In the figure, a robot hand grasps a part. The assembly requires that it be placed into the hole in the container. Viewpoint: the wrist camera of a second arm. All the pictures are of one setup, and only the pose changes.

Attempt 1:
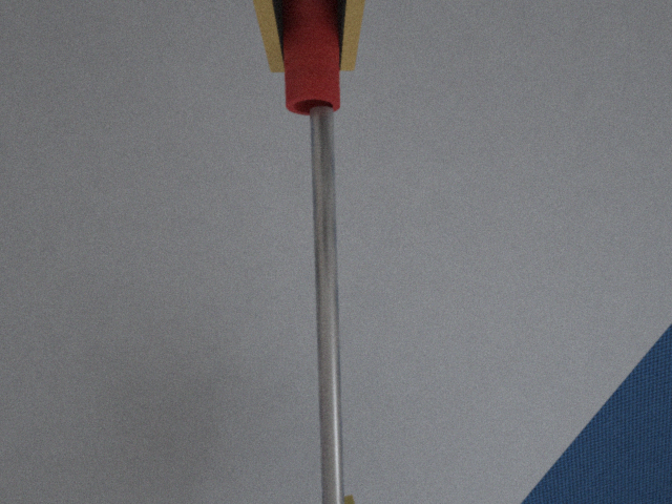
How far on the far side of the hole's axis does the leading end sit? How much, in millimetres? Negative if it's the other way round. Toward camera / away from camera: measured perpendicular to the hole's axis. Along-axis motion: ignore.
+2.3
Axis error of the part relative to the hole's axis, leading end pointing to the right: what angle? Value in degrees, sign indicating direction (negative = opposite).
0.0
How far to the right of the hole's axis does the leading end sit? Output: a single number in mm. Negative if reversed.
+2.0
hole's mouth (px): (313, 106)

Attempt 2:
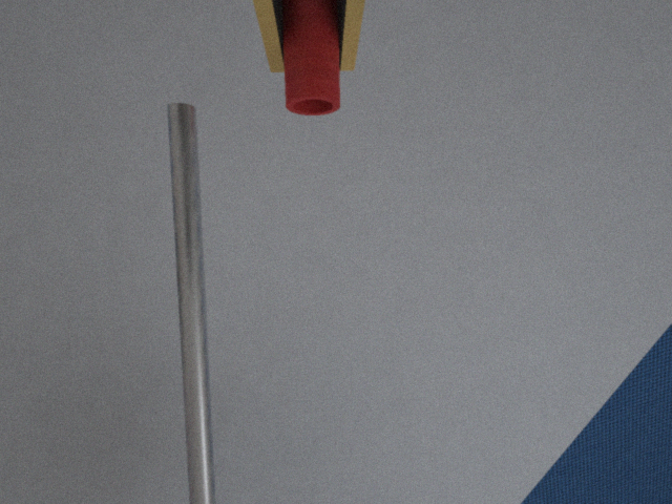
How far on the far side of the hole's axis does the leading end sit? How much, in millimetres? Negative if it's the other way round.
-0.8
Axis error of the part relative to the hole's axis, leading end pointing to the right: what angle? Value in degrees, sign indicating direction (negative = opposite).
0.0
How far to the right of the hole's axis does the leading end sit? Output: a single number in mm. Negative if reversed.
-28.8
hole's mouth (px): (313, 106)
